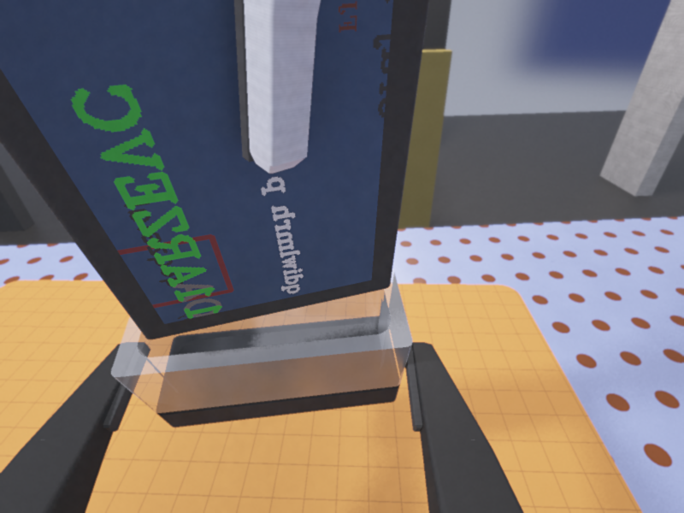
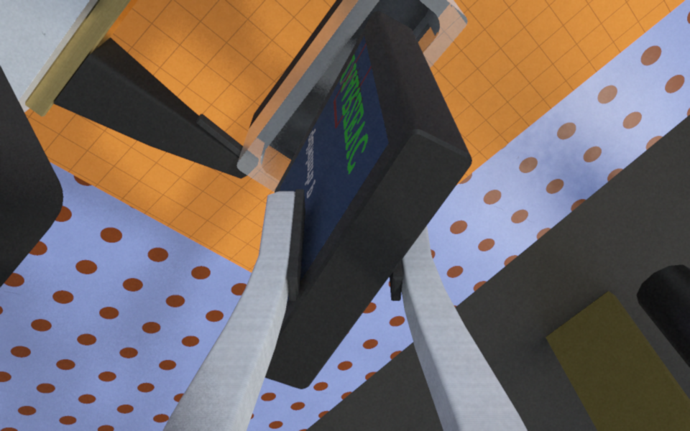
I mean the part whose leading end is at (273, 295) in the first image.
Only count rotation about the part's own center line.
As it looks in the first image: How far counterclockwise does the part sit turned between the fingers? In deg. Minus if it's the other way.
-29

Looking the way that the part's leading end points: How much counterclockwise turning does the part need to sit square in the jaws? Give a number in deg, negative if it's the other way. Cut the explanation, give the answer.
29

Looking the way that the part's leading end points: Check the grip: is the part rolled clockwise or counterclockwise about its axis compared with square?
clockwise

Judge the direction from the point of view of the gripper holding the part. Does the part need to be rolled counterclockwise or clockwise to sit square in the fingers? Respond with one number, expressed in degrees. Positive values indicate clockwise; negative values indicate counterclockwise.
-29
